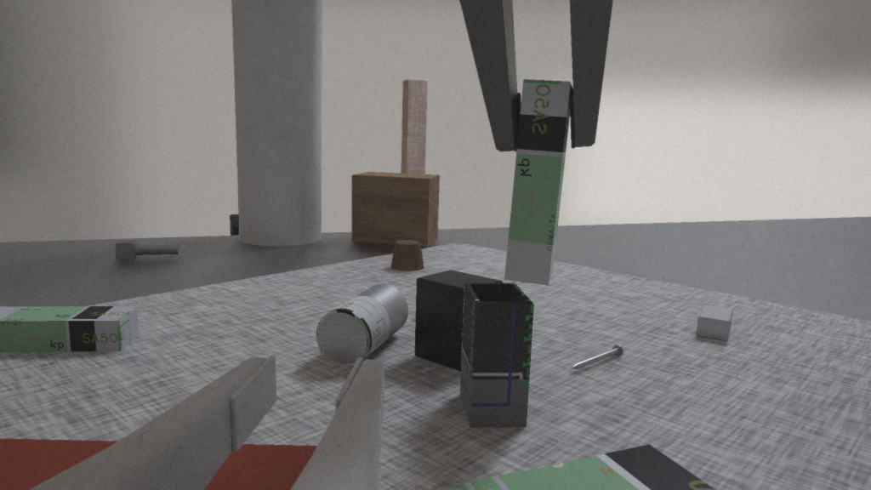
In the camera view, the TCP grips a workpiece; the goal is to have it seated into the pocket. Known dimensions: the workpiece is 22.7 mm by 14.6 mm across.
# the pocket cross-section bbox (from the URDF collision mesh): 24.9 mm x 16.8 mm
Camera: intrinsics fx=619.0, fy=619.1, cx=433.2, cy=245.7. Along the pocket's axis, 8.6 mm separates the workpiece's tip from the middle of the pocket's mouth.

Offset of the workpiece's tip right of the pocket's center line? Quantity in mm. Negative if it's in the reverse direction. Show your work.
Lower end at [529, 275], pocket at [497, 292]
Gap along the axis ≈ 8.6 mm
Pushed straight in, it lands at [528, 299]
Its miss has a component of 31.2 px right
Scale that way ≈ 2.81 px/mm
Offset = 31.2 / 2.81 = 11.1 mm
Answer: 11.1
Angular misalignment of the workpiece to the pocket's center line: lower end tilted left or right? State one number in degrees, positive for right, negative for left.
-2
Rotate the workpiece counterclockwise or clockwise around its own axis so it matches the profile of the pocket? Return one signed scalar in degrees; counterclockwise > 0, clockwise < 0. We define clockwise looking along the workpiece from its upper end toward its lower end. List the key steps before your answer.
Across its lower end, its midline runs from [508, 273] to [550, 278]
Matched to the pocket, that would run from [508, 274] to [549, 276]
So it's rolled about 19° clockwise
Answer: 19
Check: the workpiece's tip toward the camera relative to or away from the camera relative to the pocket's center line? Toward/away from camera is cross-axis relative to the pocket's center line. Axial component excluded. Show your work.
Lower end at [529, 275], pocket at [497, 292]
Gap along the axis ≈ 8.6 mm
Pushed straight in, it lands at [528, 299]
Its miss has a component of 5.4 px toward the camera
Scale that way ≈ 0.72 px/mm
Offset = 5.4 / 0.72 = 7.5 mm
Answer: toward
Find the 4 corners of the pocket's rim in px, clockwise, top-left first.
[469, 283], [512, 283], [527, 301], [480, 301]
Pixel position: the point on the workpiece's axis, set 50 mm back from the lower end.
[544, 130]
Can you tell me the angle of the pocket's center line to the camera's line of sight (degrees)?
75°
